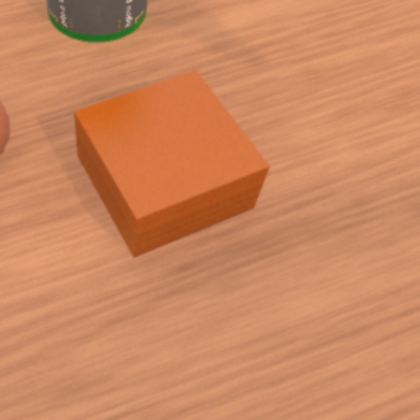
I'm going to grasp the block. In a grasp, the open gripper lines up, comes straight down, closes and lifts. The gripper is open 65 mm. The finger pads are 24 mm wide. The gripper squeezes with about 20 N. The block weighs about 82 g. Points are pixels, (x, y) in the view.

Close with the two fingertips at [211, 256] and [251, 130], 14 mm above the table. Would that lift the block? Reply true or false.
false
